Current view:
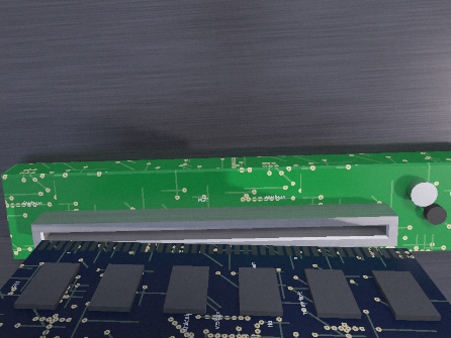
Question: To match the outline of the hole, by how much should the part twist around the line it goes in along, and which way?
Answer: Anticlockwise, 2°.
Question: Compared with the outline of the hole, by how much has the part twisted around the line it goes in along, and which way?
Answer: Clockwise, 2°.
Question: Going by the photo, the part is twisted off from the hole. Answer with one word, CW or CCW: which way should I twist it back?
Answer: CCW
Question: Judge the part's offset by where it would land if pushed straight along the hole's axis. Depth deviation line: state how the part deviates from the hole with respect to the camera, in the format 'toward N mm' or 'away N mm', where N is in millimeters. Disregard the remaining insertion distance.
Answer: toward 1.1 mm
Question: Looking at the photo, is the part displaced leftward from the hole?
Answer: No
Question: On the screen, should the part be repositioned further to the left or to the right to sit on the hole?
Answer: It should be repositioned further to the left.
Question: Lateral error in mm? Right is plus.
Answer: 2.4 mm
